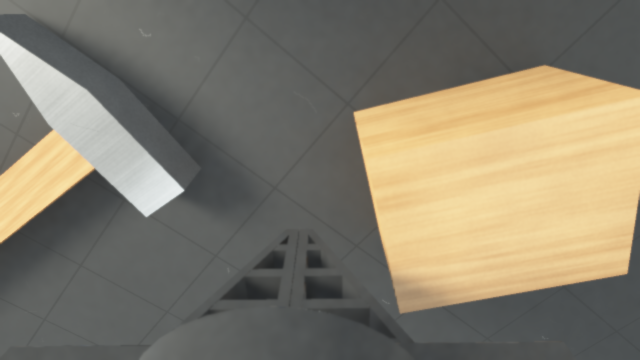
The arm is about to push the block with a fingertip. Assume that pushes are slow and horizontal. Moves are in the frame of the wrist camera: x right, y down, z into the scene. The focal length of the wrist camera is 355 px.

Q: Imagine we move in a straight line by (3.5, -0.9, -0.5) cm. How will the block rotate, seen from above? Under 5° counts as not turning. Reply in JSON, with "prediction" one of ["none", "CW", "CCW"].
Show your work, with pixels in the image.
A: The push goes from (300, 243) to (404, 218).
In the image, it goes mostly right.
The center of mass is at (475, 184). Projected to the push's height, it's at (485, 196).
The push's line passes through the center of mass.
Pushing right, through the center of mass, slides it with almost no turn.
Answer: {"prediction": "none"}

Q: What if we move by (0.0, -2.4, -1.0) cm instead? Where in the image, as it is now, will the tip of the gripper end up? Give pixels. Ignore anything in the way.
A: (298, 175)

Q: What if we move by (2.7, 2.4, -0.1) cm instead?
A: (377, 313)

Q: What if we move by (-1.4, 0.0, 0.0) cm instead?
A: (260, 243)

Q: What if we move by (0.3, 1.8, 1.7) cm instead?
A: (310, 281)

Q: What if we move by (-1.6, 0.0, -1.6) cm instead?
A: (245, 253)
